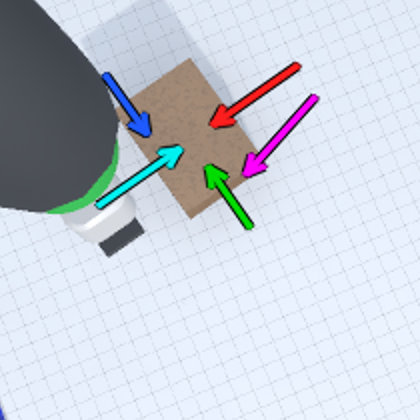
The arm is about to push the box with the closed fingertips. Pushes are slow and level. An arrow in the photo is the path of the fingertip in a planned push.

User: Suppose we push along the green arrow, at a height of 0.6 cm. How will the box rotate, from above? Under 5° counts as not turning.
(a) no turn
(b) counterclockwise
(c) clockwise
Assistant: a
